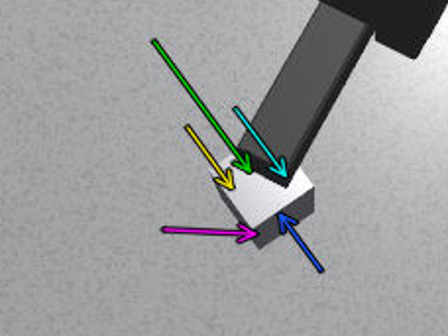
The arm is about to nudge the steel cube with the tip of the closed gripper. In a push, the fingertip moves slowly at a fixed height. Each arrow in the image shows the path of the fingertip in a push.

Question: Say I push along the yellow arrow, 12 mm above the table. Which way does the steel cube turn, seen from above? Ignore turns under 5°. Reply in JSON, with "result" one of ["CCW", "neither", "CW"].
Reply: {"result": "CCW"}
